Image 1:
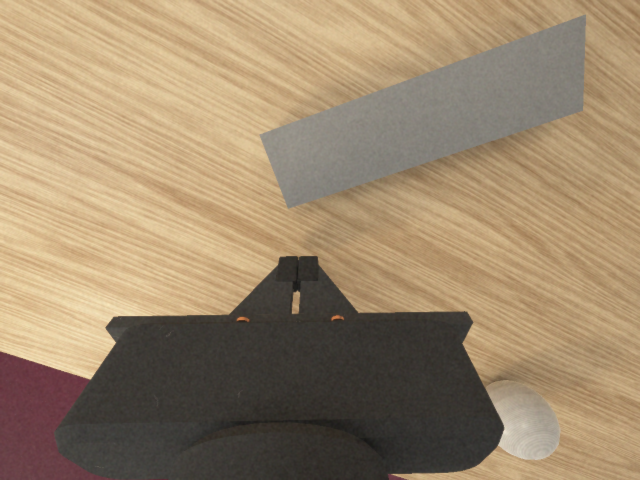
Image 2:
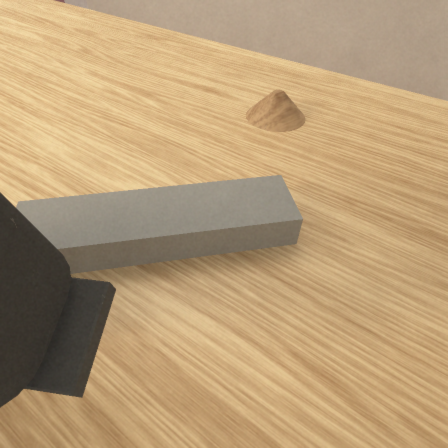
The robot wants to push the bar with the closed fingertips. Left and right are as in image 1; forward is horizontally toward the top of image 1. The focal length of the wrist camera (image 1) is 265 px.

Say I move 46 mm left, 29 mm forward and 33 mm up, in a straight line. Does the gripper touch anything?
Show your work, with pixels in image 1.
Path of the gripper's tip: (299, 261) to (172, 231)
Height above the table: 9 mm to 43 mm
Nothing is in the way.
Answer: No

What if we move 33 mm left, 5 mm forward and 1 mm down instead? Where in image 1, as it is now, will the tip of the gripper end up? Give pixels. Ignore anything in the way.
(238, 253)
